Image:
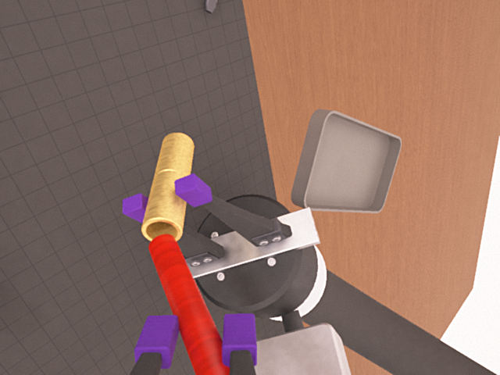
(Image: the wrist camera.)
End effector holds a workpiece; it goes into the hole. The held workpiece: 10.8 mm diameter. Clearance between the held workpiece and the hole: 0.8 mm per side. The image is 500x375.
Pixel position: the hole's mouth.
(161, 232)
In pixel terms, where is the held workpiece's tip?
(161, 241)
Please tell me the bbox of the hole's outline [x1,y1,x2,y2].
[145, 221, 177, 241]
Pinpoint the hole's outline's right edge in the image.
(177, 234)
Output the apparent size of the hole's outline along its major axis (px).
32 px
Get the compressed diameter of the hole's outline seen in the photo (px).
20 px
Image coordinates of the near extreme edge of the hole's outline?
(163, 221)
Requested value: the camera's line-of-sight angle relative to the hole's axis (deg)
51 deg
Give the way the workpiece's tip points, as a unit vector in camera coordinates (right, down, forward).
[-0.45, -0.56, 0.70]
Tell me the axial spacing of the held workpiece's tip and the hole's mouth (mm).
3 mm
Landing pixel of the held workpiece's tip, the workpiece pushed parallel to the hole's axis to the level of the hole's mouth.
(162, 236)
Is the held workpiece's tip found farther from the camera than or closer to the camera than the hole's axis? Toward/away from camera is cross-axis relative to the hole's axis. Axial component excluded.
farther
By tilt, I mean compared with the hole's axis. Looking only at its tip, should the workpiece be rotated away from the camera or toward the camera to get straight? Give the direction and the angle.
Toward the camera, 11°
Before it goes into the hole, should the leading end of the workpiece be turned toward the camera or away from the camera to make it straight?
toward
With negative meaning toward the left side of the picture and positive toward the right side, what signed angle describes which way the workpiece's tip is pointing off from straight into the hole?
-23°
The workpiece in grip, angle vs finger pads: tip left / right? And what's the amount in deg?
left, 25 deg
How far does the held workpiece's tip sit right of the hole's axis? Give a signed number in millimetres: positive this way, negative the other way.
1
